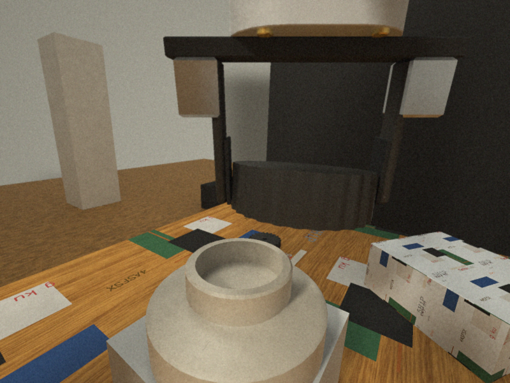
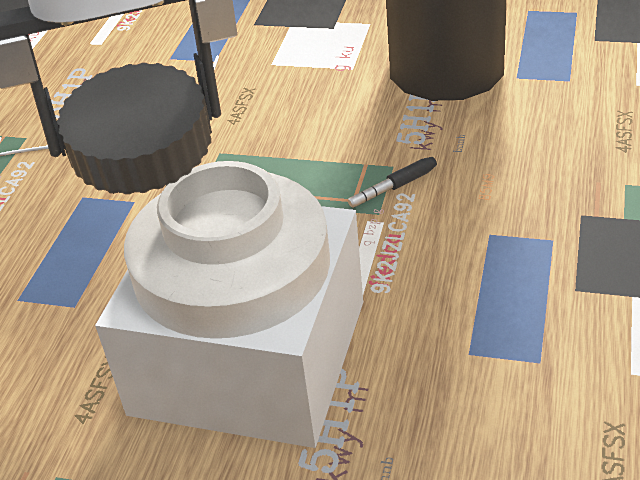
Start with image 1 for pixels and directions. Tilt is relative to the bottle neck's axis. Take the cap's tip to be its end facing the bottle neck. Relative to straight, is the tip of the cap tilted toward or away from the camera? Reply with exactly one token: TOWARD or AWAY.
TOWARD

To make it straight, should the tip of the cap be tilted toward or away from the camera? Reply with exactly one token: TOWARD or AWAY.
AWAY

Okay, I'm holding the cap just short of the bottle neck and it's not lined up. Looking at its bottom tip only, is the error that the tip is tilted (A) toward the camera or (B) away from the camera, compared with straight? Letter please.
A

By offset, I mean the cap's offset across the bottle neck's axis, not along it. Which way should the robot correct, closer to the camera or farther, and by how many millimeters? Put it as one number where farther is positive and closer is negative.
+6.6 mm

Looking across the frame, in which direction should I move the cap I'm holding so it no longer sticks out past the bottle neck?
To the left.

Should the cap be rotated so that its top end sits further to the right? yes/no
no

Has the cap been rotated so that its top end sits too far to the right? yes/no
yes

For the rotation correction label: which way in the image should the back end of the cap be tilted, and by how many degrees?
Left, 1.6°
